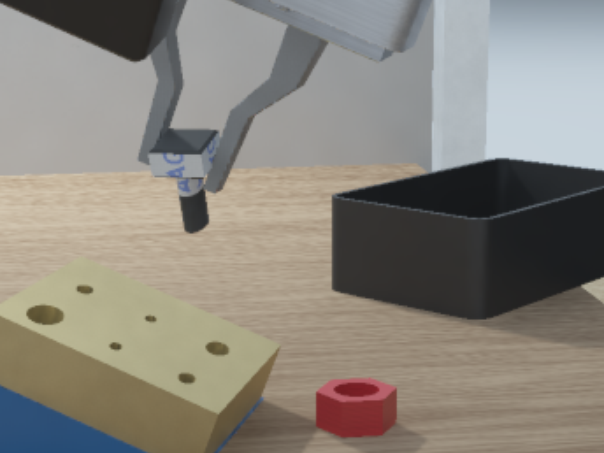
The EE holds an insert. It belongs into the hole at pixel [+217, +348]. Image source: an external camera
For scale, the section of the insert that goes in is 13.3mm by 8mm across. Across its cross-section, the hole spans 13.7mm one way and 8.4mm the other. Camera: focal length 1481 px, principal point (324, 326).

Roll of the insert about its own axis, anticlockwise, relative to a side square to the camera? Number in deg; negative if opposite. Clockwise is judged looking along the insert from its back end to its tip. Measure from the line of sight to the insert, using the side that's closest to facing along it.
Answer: -23
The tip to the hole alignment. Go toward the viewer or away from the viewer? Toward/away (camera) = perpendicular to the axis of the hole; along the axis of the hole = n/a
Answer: Away
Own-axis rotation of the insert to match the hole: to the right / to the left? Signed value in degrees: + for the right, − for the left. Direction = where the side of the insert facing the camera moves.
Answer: 0
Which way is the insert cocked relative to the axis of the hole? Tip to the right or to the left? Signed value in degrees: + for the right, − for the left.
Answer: 25
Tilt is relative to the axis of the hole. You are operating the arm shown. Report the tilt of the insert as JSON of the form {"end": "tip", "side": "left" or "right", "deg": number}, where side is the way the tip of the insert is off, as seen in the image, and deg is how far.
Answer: {"end": "tip", "side": "right", "deg": 25}
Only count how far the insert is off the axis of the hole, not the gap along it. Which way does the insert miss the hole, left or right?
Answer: left
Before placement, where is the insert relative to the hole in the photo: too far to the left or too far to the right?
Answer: It's too far to the left.
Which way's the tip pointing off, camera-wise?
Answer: Away from the camera.
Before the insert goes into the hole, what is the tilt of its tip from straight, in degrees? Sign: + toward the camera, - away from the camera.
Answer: -13°
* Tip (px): (196, 224)
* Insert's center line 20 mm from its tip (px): (188, 171)
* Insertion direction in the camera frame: [-0.35, 0.88, 0.33]
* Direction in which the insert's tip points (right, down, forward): [0.09, 0.85, 0.52]
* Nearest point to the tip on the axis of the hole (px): (258, 239)
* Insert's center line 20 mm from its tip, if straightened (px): (215, 171)
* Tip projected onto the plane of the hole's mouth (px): (157, 335)
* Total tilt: 28°
